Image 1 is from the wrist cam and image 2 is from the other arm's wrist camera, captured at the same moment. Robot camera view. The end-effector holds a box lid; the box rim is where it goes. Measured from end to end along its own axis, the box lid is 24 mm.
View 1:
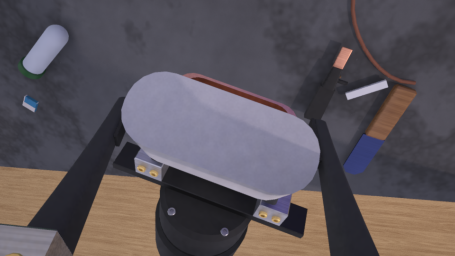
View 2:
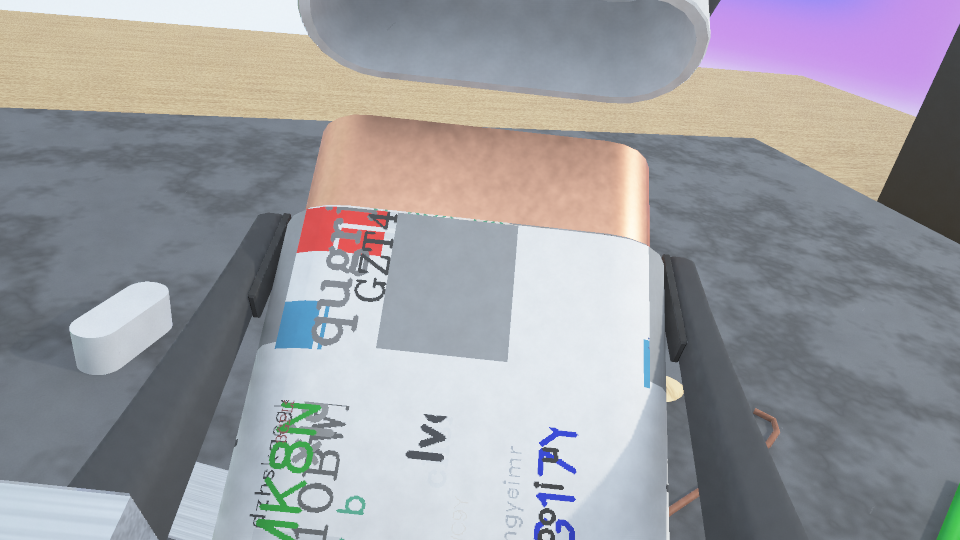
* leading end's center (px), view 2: (501, 38)
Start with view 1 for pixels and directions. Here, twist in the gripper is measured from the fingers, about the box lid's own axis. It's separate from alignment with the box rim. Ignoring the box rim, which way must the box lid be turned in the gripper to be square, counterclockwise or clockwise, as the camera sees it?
It must be turned counterclockwise in the gripper.
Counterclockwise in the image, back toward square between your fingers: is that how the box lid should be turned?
Yes
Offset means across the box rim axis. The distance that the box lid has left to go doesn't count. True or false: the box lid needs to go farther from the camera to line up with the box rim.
True
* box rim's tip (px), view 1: (233, 108)
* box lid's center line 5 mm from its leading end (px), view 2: (504, 12)
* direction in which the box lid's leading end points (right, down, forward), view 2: [-0.09, 0.91, -0.40]
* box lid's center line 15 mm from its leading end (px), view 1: (219, 138)
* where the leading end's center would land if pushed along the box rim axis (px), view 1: (217, 153)
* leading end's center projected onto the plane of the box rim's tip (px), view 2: (496, 85)
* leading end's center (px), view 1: (218, 148)
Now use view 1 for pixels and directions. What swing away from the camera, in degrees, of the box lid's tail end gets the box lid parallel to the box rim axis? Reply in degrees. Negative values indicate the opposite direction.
0.0
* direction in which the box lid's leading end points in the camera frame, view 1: [-0.05, 0.29, 0.96]
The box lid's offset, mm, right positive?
-3.2 mm
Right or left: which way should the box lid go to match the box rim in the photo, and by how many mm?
Right, 3.2 mm
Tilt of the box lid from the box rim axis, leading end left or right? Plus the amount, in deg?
0.0°
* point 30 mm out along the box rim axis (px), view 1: (240, 76)
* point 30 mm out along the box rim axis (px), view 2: (499, 27)
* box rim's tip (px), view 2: (485, 161)
